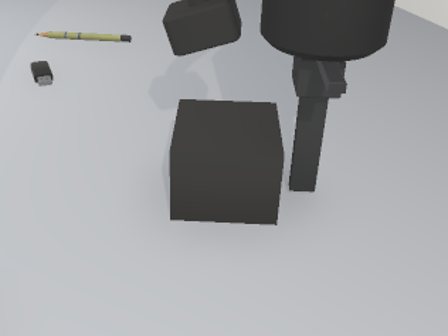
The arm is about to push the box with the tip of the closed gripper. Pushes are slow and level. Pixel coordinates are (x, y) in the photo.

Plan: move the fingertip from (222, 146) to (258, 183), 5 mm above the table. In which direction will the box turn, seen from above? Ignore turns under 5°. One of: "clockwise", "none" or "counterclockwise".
clockwise
